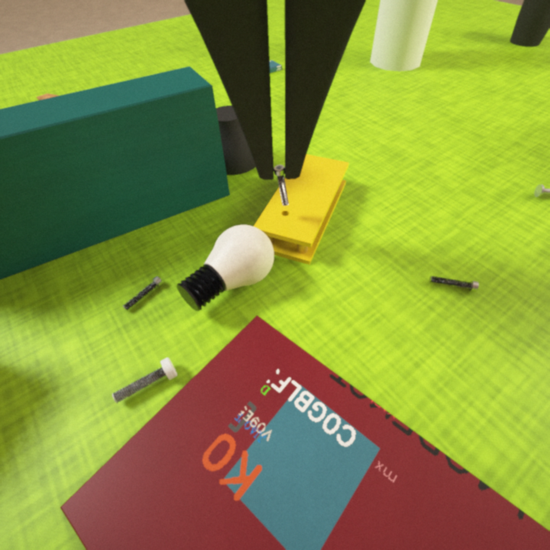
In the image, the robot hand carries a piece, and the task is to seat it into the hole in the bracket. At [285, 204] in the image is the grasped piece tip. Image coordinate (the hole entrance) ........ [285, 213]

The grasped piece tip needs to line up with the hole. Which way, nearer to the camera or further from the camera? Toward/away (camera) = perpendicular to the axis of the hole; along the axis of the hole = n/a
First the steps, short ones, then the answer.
Tip at [285, 204], hole at [285, 213]
Gap along the axis ≈ 7.5 mm
Pushed straight in, it lands at [285, 216]
Its miss has a component of 3.5 px nearer to the camera
Scale that way ≈ 1.41 px/mm
Offset = 3.5 / 1.41 = 2.5 mm
Answer: Further
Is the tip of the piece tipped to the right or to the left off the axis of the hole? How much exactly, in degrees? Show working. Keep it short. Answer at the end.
Tip at [285, 204]
10 mm back along its center line: [282, 185]
If it were straight, that would be at [285, 185]
The difference has a component of 3.2 px to the left
At about 2.34 px/mm, that's 3.2 / 2.34 = 1.4 mm
Its rear end leans asin(1.4 / 10) = 8° that way, so its tip points to the right
Answer: Right, 8 deg
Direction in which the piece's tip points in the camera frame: [0.16, 0.64, 0.75]
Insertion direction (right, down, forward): [0.02, 0.64, 0.77]
